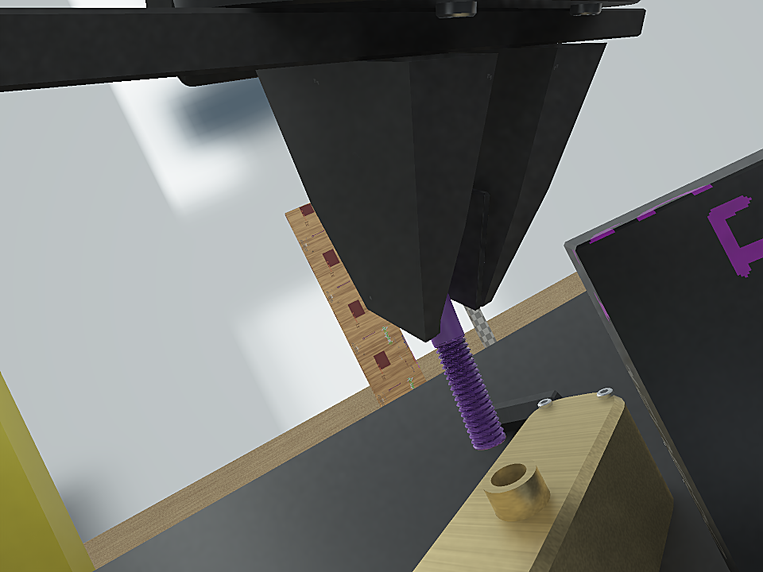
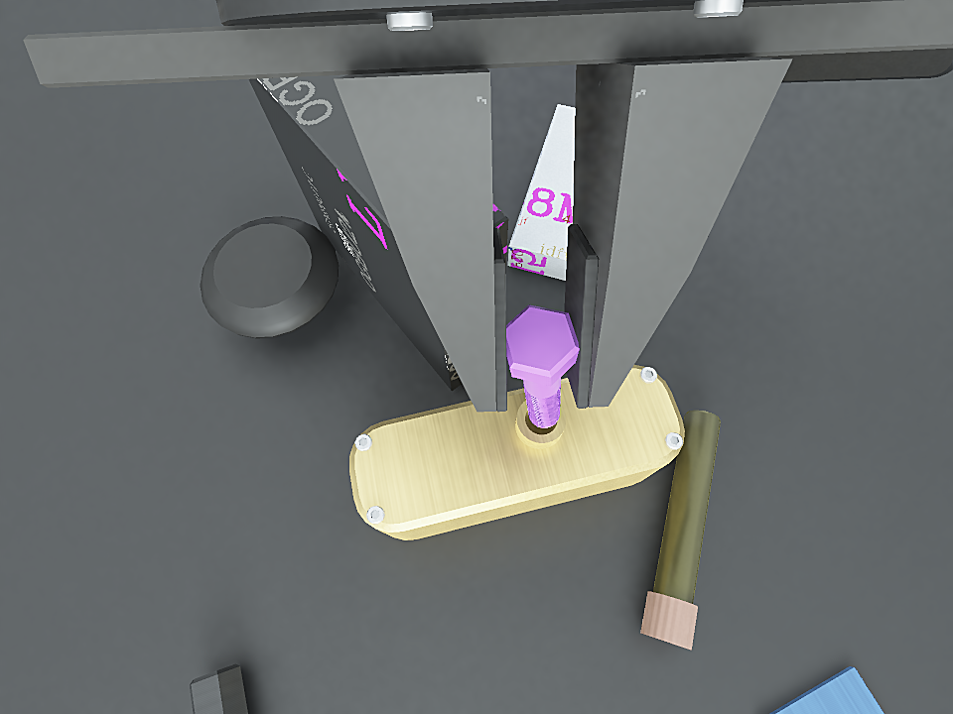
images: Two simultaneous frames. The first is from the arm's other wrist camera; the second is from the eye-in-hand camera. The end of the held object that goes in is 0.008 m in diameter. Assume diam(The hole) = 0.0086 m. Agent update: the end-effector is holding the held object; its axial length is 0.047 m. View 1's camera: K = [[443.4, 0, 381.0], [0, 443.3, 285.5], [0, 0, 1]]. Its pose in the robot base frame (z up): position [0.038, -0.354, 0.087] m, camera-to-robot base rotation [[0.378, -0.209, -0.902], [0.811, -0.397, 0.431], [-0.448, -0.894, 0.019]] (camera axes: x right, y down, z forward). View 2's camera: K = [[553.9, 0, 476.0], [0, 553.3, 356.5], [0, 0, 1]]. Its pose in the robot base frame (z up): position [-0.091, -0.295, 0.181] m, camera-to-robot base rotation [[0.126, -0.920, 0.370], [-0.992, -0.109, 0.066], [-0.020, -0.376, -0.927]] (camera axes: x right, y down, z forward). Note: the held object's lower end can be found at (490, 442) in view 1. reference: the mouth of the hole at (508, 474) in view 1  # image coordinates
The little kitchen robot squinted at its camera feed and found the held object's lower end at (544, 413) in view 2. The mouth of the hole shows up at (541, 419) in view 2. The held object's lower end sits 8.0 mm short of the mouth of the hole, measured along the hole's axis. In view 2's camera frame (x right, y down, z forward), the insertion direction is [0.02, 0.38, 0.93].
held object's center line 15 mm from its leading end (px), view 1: (465, 380)
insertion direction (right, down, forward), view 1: [0.45, 0.89, -0.02]
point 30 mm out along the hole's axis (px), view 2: (553, 381)
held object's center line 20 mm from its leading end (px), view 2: (542, 388)
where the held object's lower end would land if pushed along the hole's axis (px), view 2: (541, 421)
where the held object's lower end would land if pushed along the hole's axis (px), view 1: (505, 474)
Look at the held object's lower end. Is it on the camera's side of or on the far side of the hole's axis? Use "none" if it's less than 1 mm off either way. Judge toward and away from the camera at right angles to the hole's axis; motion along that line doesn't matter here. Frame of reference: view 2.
none
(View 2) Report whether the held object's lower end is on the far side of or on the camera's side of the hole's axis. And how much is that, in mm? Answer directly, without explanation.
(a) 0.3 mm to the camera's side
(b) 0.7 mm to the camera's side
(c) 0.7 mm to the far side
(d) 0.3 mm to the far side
b
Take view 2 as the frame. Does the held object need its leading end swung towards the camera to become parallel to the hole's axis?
yes
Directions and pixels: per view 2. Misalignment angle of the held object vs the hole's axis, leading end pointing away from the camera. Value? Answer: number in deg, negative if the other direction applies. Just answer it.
2.4
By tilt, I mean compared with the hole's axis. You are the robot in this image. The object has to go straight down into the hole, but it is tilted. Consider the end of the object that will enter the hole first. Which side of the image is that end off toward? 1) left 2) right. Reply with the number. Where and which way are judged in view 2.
2
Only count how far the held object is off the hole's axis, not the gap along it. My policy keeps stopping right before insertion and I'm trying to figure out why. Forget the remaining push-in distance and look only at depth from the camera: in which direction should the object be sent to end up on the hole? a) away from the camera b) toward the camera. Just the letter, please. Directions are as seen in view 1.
b
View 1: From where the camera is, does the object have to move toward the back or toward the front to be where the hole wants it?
front
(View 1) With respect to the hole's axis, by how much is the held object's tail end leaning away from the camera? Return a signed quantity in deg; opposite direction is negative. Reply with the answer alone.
3.9
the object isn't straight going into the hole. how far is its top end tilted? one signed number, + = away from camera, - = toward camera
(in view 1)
+3.9°
